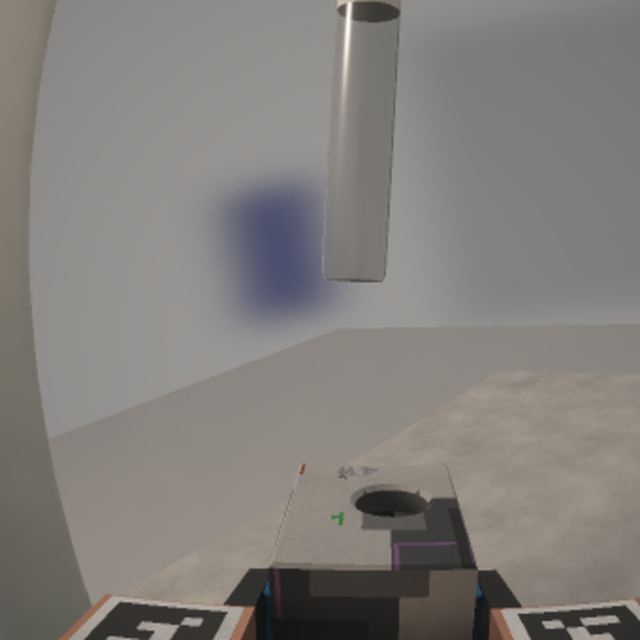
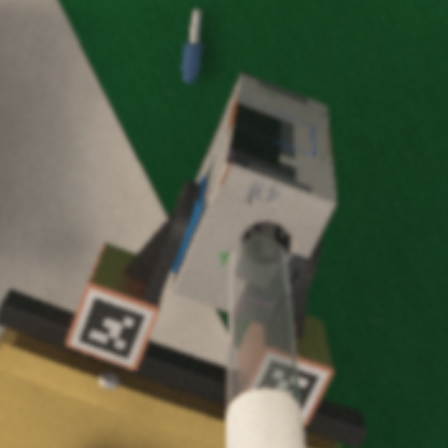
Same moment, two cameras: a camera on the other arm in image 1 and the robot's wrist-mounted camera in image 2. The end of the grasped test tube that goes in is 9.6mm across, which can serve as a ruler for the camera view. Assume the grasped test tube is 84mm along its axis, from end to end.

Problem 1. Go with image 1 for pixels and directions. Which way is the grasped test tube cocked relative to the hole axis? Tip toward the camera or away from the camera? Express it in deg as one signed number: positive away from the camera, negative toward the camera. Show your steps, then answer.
If it were straight, the grasped test tube would be seen about 86° from end-on
It's seen about 87° from end-on
Its tail end leans 87 - 86 = 1° away from the camera, so its tip points toward the camera
Answer: -1
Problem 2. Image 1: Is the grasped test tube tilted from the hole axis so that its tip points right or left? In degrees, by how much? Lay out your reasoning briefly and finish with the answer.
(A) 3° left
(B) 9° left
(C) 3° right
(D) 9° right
Tip at (353, 280)
30 mm back along its center line: (364, 82)
If it were straight, that would be at (354, 81)
The difference has a component of 9.8 px right
At about 6.7 px/mm, that's 9.8 / 6.7 = 1.5 mm
Its tail end leans asin(1.5 / 30) = 3° that way, so its tip points left
Answer: A
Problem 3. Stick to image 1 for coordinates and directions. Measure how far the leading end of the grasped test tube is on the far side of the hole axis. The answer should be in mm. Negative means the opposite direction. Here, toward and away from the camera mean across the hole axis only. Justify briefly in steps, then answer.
Image 1: tip at (353, 280), hole at (391, 499)
Image 2: tip at (258, 258), hole at (266, 245)
Let g be the gap along the axis, d the offset away from image 1's camera, and s the offset to the right in image 1
s ≈ -5.7 mm
In image 1 it looks 31.9 mm out along the axis: 0.92 g + 0.4 d + 0.01 s = 31.9
In image 2 it looks 2.3 mm out along the axis: 0.49 g - 0.82 d + 0.29 s = 2.3
Solving: g = 29.2 mm, d = 12.6 mm
Answer: +12.6
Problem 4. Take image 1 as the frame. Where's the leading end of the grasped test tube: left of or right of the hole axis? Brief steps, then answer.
Tip at (353, 280), hole at (391, 499)
Gap along the axis ≈ 29.4 mm
Pushed straight in, it lands at (353, 467)
Its miss has a component of 38.5 px left
Scale that way ≈ 6.73 px/mm
Offset = 38.5 / 6.73 = 5.7 mm
Answer: Left
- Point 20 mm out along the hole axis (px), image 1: (393, 359)
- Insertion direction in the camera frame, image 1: [-0.01, 0.99, 0.16]
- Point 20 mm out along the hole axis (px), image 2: (263, 297)
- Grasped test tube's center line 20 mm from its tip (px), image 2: (261, 325)
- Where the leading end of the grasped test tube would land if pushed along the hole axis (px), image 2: (263, 184)
